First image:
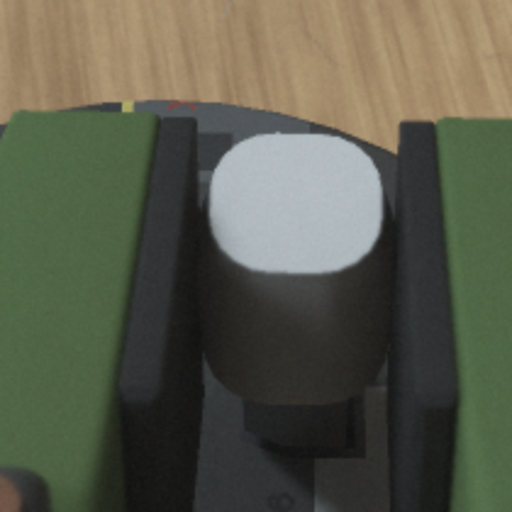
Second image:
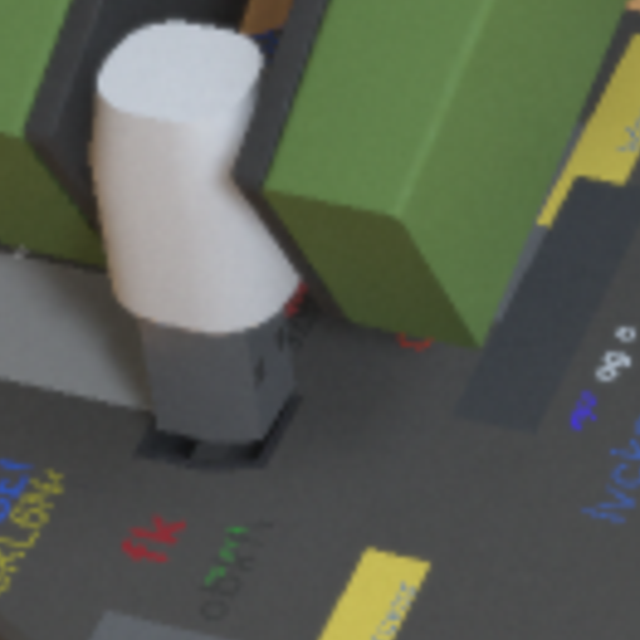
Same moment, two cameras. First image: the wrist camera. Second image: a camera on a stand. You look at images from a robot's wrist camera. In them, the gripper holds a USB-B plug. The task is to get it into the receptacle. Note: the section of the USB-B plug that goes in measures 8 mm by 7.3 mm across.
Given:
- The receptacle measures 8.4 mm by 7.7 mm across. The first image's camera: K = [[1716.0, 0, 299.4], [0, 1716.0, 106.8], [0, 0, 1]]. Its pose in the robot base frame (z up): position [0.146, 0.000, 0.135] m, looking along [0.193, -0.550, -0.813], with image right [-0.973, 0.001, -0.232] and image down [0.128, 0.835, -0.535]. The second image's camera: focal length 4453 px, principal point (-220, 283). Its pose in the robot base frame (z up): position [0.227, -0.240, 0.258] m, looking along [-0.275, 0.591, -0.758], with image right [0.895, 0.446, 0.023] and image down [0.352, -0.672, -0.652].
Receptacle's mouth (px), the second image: (222, 419)
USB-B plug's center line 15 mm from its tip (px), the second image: (205, 242)
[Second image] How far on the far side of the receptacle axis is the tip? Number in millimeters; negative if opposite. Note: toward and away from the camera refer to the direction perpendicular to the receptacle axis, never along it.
0.2
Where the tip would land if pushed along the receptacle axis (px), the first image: (295, 402)
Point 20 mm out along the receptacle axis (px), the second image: (186, 207)
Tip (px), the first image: (295, 396)
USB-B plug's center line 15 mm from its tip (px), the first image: (295, 308)
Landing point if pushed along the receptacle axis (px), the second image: (232, 415)
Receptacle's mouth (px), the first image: (302, 395)
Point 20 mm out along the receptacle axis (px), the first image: (303, 268)
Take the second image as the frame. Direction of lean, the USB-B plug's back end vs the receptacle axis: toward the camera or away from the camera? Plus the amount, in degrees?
Away, 1.4°
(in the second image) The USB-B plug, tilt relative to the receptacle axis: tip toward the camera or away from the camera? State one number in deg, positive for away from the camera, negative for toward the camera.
-1.4
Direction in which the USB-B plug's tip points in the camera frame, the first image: [0.00, 0.53, 0.85]
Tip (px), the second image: (230, 403)
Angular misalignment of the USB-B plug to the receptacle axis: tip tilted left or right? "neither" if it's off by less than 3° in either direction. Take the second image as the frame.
neither
